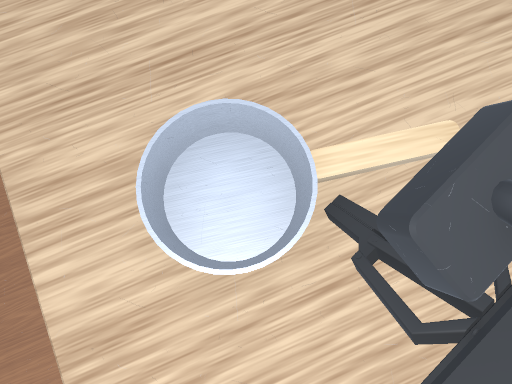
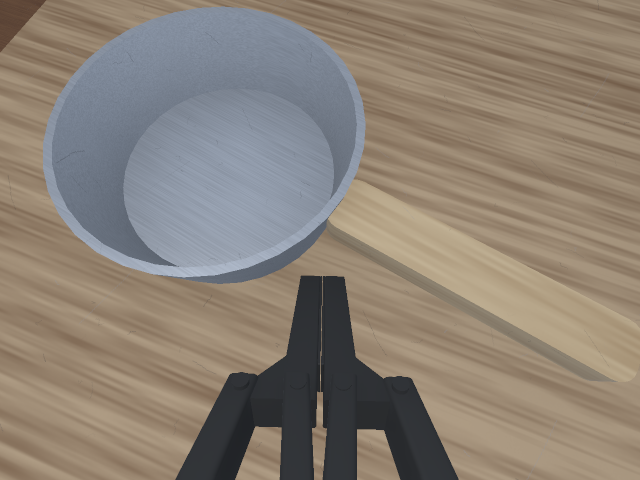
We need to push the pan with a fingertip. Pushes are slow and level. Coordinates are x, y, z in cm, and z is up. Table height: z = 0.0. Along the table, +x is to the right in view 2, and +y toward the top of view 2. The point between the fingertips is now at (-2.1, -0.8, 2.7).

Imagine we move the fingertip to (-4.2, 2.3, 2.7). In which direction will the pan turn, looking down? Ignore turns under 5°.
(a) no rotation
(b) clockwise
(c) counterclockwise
a

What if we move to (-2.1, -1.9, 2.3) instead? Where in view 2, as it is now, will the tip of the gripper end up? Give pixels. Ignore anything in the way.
(322, 319)

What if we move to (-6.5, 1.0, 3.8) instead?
(203, 233)
